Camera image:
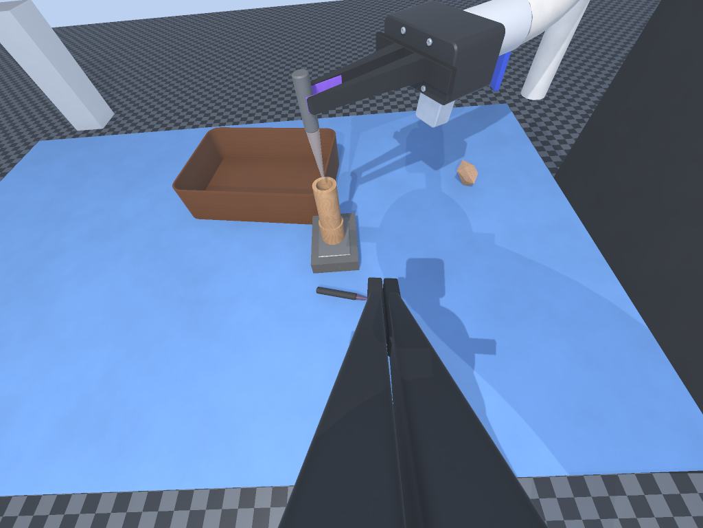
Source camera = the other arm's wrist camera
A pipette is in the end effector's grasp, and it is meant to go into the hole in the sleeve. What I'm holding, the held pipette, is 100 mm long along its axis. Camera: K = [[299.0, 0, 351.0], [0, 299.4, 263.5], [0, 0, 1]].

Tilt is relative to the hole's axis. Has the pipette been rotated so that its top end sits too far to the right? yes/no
no
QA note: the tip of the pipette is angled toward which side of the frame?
Right
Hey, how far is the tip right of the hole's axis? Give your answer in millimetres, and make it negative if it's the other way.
-0.1
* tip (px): (323, 178)
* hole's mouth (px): (324, 184)
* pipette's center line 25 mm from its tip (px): (318, 157)
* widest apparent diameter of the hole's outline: 17 px
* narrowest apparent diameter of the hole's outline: 11 px
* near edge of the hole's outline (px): (325, 190)
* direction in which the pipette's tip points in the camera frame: [0.09, 0.54, 0.83]
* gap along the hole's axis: 7.8 mm
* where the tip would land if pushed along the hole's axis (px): (324, 184)
